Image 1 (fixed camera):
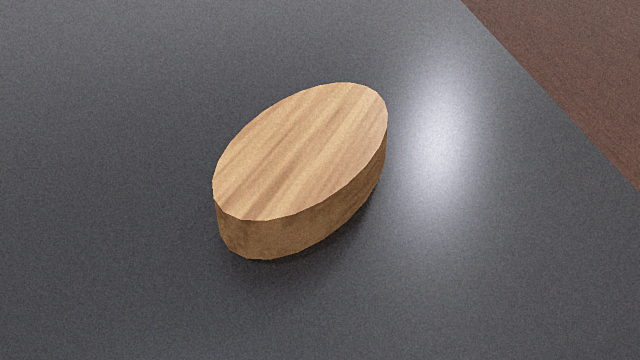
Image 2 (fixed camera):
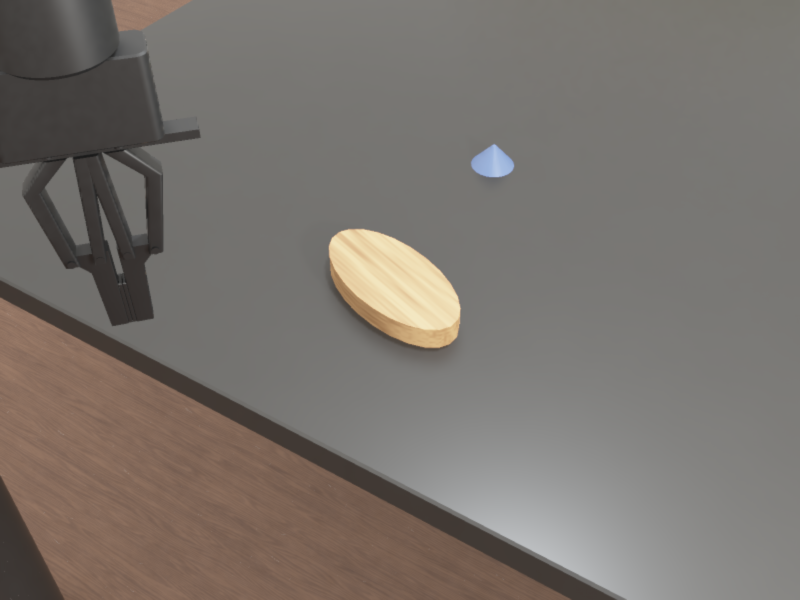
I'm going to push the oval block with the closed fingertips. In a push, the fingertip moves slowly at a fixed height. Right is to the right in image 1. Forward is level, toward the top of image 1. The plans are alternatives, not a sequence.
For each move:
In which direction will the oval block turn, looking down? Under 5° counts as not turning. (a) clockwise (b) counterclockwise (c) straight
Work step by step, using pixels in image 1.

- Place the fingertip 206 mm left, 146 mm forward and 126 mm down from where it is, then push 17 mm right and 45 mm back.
Center of mass: [310, 152]
Path: [323, 88] to [353, 116]
Looking along the push, its line passes 41 mm left of the center of mass.
Pushing on the left turns it clockwise.
Answer: a

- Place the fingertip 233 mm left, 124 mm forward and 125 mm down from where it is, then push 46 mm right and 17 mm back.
Center of mass: [310, 152]
Path: [280, 101] to [355, 111]
Looking along the push, its line passes 62 mm left of the center of mass.
Pushing on the left turns it clockwise.
Answer: a
